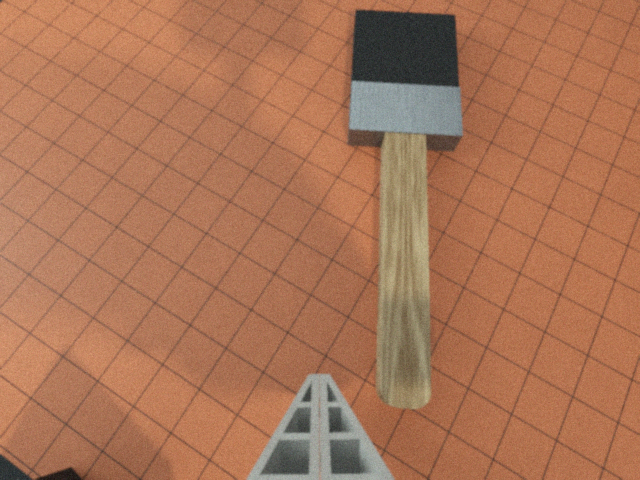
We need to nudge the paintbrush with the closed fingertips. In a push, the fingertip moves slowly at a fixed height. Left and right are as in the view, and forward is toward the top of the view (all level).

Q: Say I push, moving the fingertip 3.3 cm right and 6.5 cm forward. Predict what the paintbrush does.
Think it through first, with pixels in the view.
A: The push goes from [319, 391] to [398, 224].
In the view, it goes mostly up.
The center of mass is at [402, 141].
The push's line passes right of the center of mass.
Pushing up, right of the center of mass, turns it counterclockwise.
Answer: It slides, and turns counterclockwise by about 10° (seen from above).

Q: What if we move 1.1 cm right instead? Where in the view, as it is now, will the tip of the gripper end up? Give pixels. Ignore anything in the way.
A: [349, 391]
